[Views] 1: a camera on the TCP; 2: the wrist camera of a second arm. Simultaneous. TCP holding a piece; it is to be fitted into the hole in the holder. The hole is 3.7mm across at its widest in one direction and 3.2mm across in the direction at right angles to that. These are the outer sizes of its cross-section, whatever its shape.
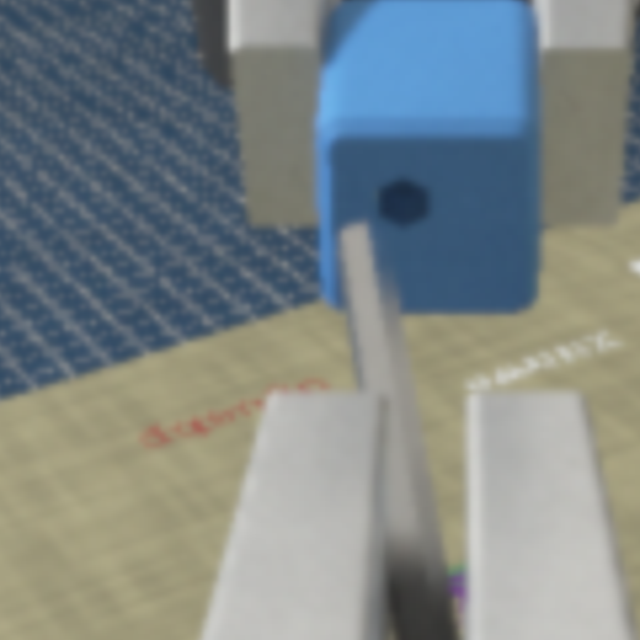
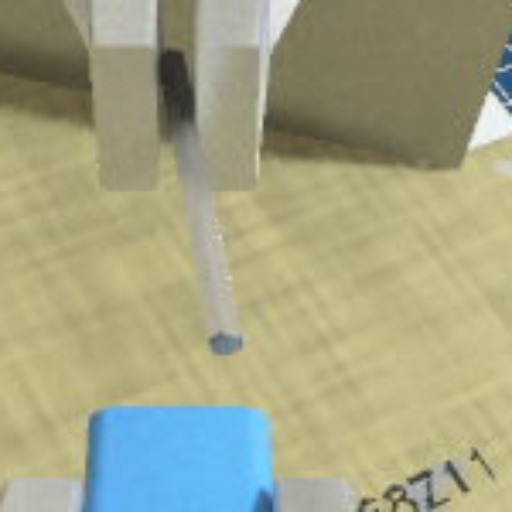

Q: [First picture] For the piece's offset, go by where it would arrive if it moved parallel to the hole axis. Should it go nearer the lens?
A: No
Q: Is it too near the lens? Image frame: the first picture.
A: Yes
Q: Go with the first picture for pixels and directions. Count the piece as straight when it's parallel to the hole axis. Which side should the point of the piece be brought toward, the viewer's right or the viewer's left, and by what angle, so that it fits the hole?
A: The viewer's right, 7.5°
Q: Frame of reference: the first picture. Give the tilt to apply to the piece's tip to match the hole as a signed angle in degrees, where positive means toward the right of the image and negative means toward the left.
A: +7.5°
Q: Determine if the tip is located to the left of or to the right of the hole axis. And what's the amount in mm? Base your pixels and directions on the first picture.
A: left, 2.3 mm
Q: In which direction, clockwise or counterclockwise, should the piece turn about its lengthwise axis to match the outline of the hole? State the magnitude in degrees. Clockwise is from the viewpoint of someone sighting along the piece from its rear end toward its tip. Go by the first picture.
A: Hard to tell from this view: probably between 10.0° clockwise and 20.0° counterclockwise. I'd look again from closer, or from another side.
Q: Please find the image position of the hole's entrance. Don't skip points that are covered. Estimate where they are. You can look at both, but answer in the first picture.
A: (403, 203)
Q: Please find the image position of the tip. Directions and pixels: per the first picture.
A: (361, 241)
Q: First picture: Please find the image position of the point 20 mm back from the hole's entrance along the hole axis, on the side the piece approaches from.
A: (394, 402)
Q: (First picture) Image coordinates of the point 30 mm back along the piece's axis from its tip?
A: (419, 593)
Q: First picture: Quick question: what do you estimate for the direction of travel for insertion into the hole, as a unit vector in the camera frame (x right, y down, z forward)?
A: [0.00, -0.56, 0.83]
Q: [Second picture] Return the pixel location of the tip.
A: (226, 345)
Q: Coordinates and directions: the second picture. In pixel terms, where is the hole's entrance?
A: (199, 447)
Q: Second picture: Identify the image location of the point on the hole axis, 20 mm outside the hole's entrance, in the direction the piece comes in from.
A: (199, 268)
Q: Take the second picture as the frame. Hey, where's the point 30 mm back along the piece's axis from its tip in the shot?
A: (181, 114)
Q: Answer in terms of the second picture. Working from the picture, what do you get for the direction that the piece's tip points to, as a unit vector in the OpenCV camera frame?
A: [0.13, 0.74, -0.65]
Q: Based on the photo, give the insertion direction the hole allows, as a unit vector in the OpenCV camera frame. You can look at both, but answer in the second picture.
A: [0.00, 0.76, -0.65]
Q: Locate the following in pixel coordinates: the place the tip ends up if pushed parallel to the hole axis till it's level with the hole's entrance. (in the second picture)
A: (227, 424)
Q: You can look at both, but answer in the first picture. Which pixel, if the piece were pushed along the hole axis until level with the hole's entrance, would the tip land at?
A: (366, 165)
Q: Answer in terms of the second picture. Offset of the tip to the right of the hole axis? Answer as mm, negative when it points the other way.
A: 2.2
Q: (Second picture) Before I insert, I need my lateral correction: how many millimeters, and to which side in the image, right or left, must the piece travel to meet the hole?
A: 2.2 mm, left
